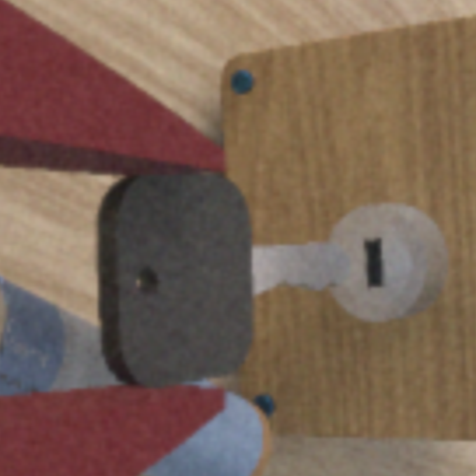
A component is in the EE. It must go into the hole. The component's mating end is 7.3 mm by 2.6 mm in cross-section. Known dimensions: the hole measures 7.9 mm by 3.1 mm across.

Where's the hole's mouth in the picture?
(374, 263)
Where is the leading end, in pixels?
(343, 265)
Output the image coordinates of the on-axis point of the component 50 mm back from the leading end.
(124, 283)
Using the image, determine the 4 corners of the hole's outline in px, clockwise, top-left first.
(364, 239), (381, 238), (384, 287), (367, 288)
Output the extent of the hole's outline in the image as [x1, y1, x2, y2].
[364, 238, 384, 288]
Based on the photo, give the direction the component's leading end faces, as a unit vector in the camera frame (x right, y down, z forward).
[0.60, -0.07, 0.80]
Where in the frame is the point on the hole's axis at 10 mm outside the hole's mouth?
(343, 266)
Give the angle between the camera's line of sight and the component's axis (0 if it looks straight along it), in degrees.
33 deg
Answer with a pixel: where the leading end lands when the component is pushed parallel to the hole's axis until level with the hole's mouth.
(363, 263)
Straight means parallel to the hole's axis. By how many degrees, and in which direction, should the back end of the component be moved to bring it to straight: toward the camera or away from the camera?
3°, toward the camera
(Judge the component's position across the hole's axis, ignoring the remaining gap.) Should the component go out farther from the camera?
No
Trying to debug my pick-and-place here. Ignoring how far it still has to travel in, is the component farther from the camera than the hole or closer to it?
Farther
